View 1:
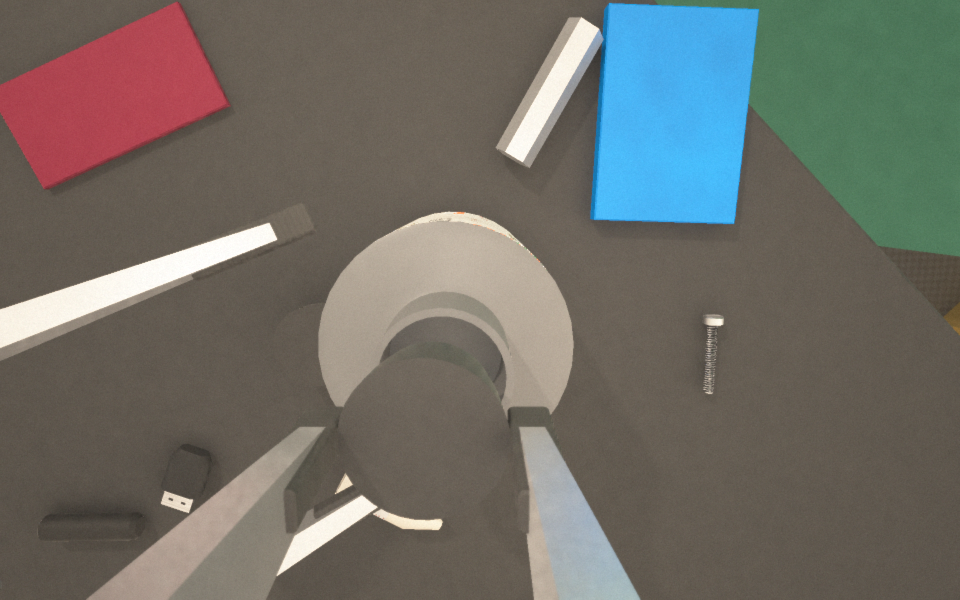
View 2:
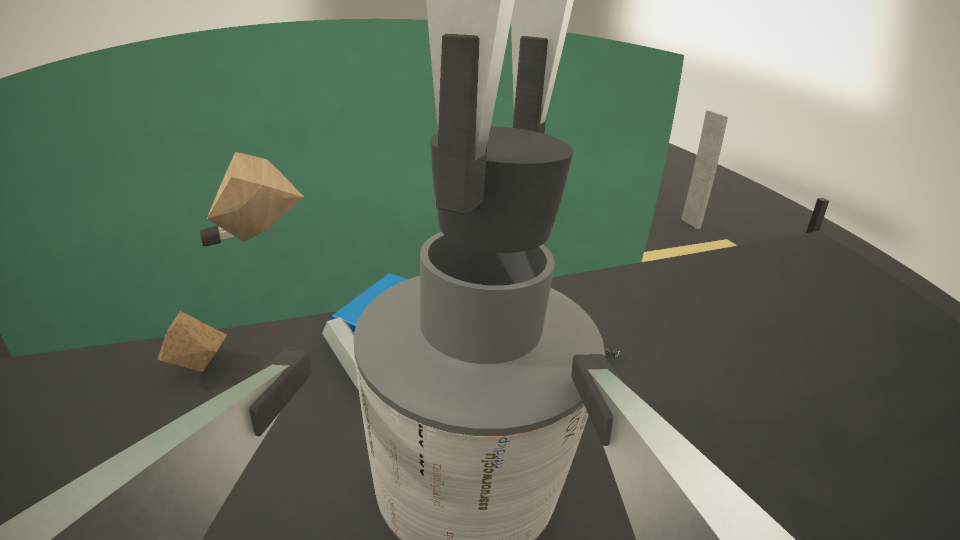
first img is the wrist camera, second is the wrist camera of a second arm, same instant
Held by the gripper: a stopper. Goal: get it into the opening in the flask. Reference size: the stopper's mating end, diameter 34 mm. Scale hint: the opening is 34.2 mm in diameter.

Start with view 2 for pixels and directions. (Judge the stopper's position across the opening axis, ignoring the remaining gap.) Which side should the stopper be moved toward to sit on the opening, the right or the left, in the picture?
left
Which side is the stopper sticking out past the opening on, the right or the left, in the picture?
right
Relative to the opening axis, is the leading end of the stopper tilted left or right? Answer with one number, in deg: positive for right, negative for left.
0
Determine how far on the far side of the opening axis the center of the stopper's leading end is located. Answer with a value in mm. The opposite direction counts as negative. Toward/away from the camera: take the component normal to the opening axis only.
-2
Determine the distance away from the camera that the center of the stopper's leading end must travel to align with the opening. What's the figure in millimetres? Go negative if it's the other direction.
2
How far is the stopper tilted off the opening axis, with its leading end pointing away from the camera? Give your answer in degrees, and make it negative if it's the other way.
1
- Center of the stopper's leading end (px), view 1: (433, 400)
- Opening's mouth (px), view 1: (442, 379)
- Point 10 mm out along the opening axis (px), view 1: (440, 392)
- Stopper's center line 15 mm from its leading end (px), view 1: (427, 424)
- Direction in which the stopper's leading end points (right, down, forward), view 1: [0.00, -0.19, 0.98]
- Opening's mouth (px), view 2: (487, 254)
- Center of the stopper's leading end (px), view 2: (495, 226)
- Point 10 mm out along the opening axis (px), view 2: (490, 222)
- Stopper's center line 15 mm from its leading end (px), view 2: (499, 174)
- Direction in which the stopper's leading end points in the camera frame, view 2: [-0.06, 0.86, 0.51]
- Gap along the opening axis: 10 mm
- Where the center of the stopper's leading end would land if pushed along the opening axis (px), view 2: (491, 258)
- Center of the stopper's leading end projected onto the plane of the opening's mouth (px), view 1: (435, 386)
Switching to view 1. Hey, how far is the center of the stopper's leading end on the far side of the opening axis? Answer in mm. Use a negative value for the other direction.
2
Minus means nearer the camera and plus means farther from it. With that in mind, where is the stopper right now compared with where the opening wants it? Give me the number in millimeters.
+2 mm
